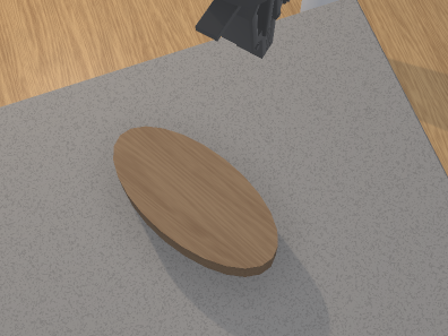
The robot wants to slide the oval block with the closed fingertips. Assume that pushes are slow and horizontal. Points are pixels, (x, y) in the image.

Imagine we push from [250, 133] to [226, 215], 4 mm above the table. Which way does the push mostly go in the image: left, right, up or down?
down

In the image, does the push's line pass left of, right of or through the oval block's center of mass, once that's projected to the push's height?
Right of it

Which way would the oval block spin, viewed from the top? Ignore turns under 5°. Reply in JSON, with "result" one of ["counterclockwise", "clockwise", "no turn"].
{"result": "clockwise"}
